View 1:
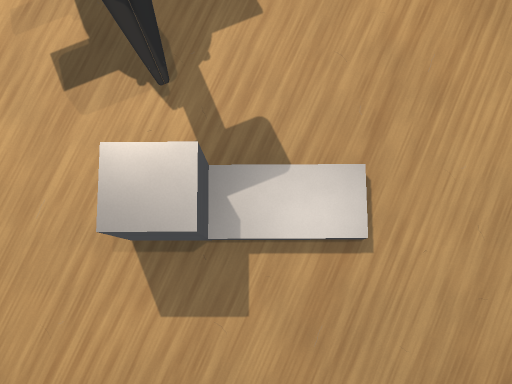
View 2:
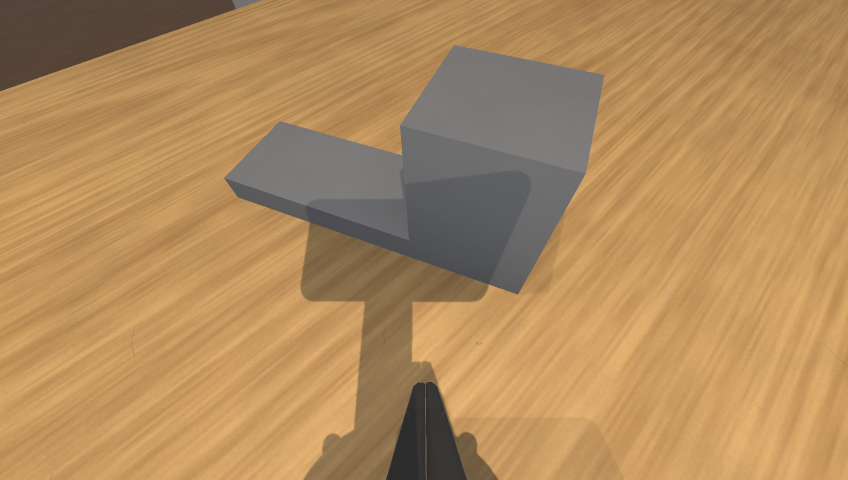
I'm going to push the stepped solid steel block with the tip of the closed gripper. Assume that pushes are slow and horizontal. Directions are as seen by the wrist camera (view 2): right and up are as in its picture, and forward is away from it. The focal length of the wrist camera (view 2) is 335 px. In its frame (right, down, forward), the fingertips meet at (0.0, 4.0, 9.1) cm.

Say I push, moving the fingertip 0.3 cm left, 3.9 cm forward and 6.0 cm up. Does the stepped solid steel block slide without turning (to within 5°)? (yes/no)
no

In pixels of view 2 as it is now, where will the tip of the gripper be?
(417, 189)

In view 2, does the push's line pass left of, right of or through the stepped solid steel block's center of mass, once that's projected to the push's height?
Left of it

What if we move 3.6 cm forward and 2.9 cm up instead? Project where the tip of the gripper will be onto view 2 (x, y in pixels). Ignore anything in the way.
(424, 269)

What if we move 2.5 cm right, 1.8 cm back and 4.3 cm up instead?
(539, 226)

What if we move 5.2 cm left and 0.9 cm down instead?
(232, 420)

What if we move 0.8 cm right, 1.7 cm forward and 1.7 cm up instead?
(448, 309)
